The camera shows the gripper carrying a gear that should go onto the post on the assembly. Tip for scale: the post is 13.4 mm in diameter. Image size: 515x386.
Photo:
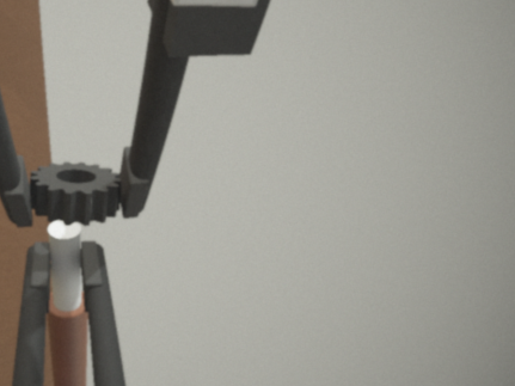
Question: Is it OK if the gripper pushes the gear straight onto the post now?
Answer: No. Tilt the gear's tail end 4° left and 9° toward the camera, pivoting on its leading end. Move the gear 4.4 mm left. Then slide it straight on.
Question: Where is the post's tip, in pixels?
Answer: [64, 228]
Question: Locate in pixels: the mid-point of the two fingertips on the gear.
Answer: [76, 205]
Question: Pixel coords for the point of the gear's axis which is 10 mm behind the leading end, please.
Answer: [75, 182]
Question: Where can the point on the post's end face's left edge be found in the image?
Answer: [48, 229]
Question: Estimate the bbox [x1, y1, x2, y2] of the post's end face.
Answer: [48, 219, 80, 238]
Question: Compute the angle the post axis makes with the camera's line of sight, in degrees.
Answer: 53°
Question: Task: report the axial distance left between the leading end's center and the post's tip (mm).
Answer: 11.5 mm
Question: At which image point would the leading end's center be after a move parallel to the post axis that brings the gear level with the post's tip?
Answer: [75, 228]
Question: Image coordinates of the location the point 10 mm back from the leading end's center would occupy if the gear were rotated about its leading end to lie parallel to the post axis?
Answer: [74, 183]
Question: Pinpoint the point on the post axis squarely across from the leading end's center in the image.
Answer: [63, 205]
